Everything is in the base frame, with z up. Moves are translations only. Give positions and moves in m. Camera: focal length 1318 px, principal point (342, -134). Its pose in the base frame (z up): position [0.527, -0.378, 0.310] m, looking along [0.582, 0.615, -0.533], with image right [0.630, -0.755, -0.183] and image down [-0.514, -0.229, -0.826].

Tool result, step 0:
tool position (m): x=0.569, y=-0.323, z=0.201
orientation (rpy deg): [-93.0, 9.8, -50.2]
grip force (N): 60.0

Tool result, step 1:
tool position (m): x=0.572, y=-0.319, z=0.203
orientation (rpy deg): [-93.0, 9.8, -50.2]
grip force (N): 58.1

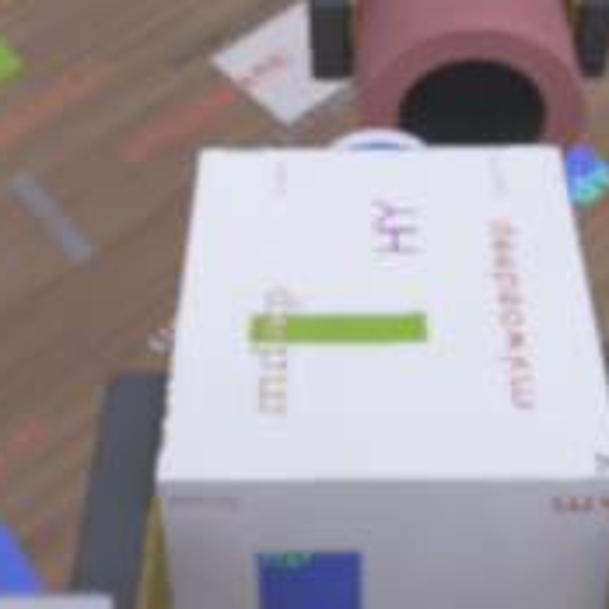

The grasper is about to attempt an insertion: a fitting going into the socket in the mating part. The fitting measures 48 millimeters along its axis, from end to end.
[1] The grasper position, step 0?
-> x=0.569, y=-0.323, z=0.201
